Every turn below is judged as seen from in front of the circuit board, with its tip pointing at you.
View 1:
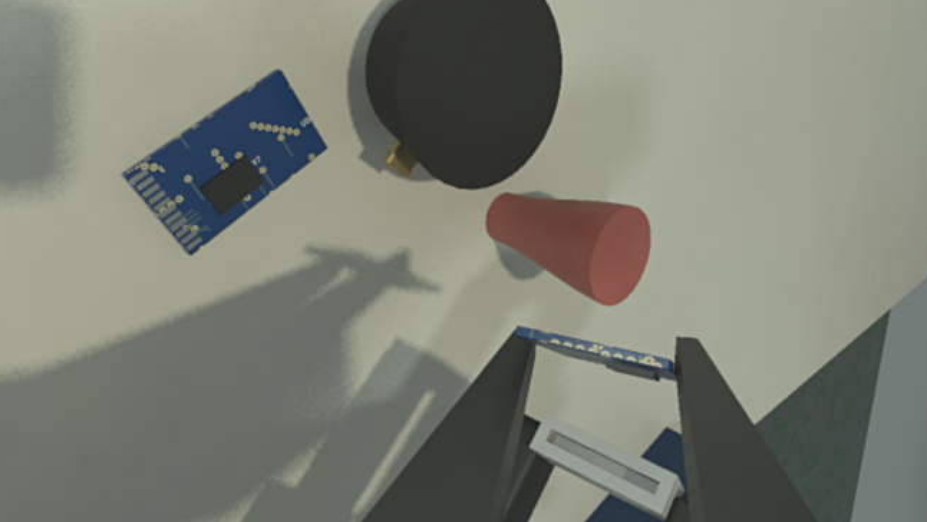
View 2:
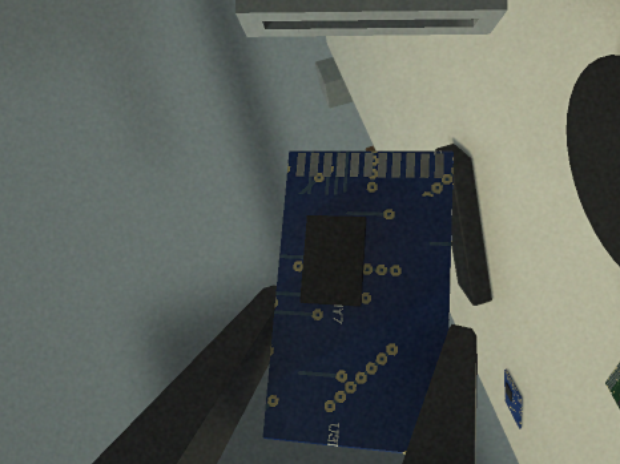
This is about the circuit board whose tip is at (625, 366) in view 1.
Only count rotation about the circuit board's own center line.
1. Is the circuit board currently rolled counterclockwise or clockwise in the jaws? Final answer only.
counterclockwise

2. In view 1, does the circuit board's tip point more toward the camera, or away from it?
away

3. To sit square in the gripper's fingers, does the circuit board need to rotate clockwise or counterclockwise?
clockwise
